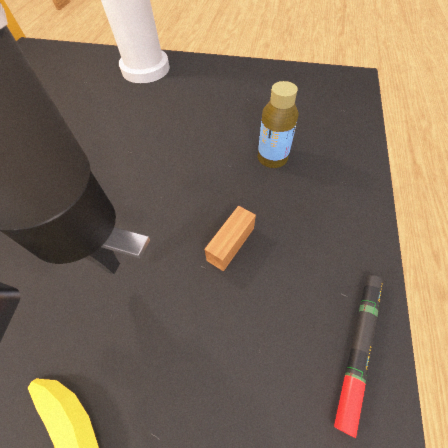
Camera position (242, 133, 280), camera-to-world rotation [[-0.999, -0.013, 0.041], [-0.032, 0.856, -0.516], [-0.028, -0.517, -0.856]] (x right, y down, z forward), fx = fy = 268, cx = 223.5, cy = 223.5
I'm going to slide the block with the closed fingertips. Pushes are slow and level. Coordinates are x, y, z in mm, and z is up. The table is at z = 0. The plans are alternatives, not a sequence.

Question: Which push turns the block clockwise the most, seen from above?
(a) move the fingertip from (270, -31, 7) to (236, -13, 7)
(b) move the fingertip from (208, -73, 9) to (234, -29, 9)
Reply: (a)

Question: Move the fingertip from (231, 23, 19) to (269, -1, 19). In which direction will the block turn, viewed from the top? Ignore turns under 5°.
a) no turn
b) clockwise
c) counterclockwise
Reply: b

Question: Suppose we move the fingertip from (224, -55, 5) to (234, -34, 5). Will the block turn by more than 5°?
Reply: No

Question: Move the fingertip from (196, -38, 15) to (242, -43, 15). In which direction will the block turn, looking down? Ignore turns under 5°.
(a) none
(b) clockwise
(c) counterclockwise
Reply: c

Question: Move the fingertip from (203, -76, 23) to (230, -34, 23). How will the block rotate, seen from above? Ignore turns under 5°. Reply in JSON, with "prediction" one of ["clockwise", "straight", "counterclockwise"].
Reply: {"prediction": "straight"}

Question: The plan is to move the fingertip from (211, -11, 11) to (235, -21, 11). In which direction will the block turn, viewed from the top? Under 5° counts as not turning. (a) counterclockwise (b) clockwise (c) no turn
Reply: a

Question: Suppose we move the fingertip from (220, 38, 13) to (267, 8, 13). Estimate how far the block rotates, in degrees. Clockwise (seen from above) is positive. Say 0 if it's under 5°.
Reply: 37

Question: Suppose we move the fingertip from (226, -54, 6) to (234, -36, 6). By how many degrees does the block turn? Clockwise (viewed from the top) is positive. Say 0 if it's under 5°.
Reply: 0

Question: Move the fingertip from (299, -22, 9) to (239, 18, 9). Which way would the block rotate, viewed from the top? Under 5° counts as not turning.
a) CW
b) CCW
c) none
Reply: b

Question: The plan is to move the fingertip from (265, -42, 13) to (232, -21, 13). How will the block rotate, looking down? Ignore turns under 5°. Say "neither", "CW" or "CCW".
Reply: CW

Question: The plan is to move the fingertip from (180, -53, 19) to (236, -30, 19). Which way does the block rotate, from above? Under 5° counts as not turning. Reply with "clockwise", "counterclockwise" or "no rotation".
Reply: counterclockwise

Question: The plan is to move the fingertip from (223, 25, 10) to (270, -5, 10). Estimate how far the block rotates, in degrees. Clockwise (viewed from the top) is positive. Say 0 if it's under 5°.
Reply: 54
